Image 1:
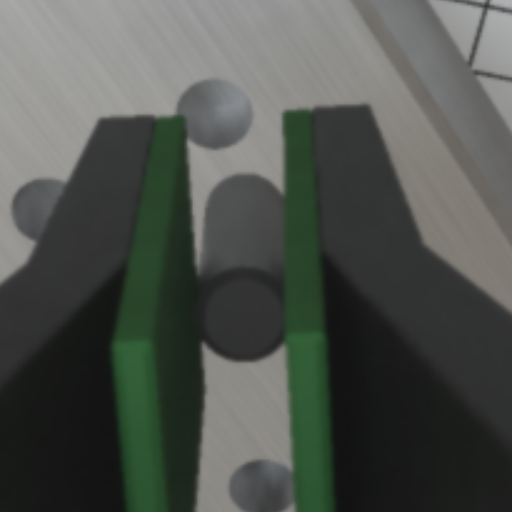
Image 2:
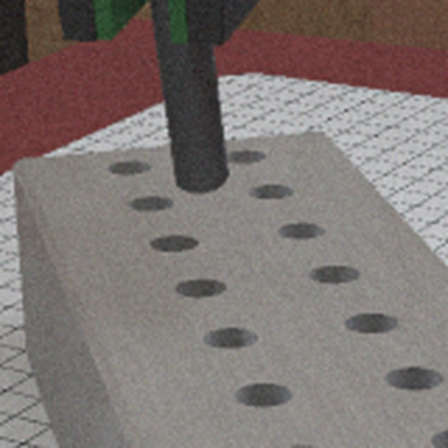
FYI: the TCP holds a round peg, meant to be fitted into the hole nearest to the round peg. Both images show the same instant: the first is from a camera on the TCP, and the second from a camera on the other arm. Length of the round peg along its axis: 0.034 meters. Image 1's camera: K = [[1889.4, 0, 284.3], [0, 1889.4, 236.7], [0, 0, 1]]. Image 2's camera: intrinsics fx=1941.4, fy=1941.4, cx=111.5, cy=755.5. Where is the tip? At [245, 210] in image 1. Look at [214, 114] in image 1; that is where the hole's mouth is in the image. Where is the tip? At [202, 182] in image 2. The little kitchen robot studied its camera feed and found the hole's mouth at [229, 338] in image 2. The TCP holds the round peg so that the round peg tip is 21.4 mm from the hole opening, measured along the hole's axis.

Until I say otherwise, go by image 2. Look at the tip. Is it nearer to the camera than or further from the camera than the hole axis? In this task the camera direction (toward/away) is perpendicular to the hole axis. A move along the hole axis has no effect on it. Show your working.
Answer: Image 2: tip at [202, 182], hole at [229, 338]
Image 1: tip at [245, 210], hole at [214, 114]
Let g be the gap along the axis, d the offset away from image 2's camera, and s the offset to the right in image 2
s ≈ -3.4 mm
In image 2 it looks 20.3 mm out along the axis: 0.93 g + 0.37 d = 20.3
In image 1 it looks 8.3 mm out along the axis: 0.41 g + 0.82 d + 0.4 s = 8.3
Solving: g = 21.4 mm, d = 1.1 mm
=> Further
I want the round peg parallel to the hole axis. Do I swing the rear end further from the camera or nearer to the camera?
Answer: Further
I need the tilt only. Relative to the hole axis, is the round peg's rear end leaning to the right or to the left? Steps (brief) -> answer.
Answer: Tip at [202, 182]
10 mm back along its center line: [193, 113]
If it were straight, that would be at [201, 106]
The difference has a component of 7.8 px to the left
At about 7.71 px/mm, that's 7.8 / 7.71 = 1.0 mm
Its rear end leans asin(1.0 / 10) = 6° that way, so its tip points to the right
=> Left
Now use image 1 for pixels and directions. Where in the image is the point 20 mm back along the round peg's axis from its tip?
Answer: [244, 268]
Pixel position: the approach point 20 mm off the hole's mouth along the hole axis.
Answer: [206, 204]
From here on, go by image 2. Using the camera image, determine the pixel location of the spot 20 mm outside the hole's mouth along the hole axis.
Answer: [228, 195]
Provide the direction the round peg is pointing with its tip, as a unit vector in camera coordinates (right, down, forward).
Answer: [0.15, 0.69, 0.71]
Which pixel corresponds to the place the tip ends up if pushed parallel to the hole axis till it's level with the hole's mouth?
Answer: [205, 335]
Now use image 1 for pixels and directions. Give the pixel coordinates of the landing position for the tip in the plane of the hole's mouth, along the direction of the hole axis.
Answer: [250, 113]
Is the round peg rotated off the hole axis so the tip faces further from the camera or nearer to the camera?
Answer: Further
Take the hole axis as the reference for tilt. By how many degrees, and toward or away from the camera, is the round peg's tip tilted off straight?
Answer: 14 degrees, away from the camera.
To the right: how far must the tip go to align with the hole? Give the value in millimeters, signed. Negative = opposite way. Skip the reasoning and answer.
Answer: -3.5
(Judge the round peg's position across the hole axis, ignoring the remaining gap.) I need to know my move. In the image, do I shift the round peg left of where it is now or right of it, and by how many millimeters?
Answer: Left of it, 3.5 mm
